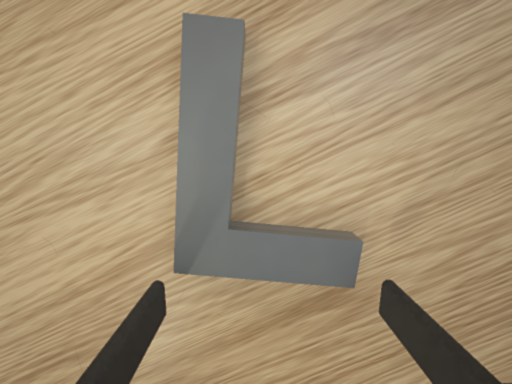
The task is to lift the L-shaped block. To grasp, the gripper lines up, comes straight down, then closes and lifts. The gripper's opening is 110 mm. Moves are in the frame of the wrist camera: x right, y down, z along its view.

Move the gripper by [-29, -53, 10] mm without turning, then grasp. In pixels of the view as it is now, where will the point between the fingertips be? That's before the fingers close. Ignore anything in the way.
[220, 194]

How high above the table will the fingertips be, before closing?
6 mm

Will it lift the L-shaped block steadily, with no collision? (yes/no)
yes
